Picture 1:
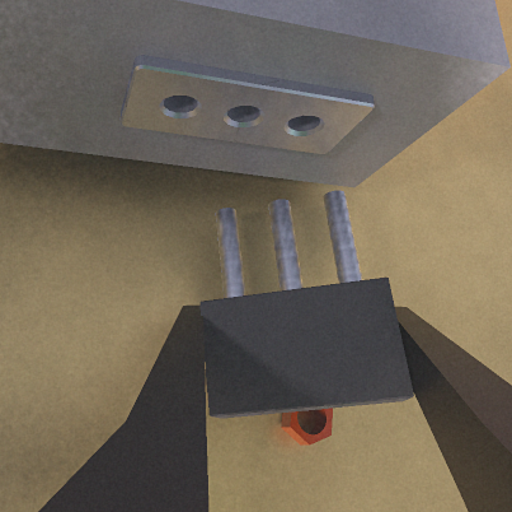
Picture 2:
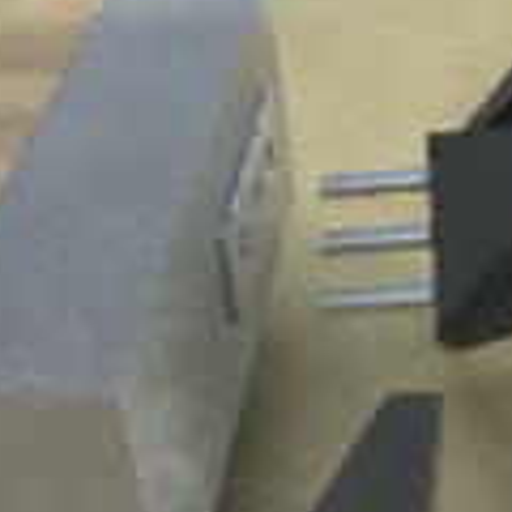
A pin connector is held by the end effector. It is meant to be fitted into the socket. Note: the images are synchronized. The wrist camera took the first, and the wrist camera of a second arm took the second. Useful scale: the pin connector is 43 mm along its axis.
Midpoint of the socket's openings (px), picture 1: (244, 116)
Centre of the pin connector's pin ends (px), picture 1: (279, 203)
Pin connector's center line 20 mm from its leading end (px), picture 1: (292, 291)
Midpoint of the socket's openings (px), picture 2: (258, 200)
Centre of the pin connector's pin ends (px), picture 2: (321, 243)
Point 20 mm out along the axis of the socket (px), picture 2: (375, 200)
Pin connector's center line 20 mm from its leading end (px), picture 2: (427, 235)
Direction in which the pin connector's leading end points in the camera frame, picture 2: [-1.00, 0.07, -0.01]
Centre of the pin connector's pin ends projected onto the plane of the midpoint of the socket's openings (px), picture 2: (287, 243)
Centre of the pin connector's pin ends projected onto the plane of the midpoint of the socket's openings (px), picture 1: (277, 177)
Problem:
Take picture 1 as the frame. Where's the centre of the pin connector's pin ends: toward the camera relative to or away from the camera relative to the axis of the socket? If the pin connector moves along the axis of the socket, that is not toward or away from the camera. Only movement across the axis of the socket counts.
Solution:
Away
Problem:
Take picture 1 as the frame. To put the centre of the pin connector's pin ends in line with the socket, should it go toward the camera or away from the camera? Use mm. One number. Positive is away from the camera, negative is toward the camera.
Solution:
-26.5
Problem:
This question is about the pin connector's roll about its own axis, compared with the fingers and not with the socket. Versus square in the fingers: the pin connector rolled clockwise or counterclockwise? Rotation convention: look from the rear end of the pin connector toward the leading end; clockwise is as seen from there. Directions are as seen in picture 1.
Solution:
Counterclockwise
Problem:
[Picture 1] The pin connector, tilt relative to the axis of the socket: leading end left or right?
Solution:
Left
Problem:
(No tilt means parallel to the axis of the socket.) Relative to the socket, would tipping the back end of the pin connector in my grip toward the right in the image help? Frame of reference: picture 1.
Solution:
No
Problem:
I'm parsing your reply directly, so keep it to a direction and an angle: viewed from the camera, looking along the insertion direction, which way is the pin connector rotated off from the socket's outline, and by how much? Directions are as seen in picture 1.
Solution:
counterclockwise 27°
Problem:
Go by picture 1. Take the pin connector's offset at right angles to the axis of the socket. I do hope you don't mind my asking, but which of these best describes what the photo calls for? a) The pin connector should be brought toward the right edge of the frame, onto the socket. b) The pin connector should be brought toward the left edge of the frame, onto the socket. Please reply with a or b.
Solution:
b
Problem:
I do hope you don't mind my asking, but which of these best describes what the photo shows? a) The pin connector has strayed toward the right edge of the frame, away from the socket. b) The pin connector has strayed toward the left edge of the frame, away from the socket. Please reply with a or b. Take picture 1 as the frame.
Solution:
a
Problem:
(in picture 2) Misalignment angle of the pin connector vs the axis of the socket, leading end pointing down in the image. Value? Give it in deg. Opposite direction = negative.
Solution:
4
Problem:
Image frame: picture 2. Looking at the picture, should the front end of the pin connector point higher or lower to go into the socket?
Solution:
higher
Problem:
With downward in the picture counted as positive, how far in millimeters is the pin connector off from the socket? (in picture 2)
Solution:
+7.7 mm
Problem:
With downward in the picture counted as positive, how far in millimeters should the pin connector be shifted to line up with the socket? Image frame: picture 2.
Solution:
-7.7 mm
